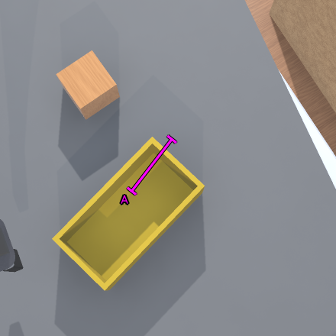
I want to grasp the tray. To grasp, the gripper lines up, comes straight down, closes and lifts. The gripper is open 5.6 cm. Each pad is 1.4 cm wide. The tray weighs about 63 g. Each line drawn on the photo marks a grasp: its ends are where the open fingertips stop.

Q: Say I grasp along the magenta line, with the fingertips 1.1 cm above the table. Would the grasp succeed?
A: Yes
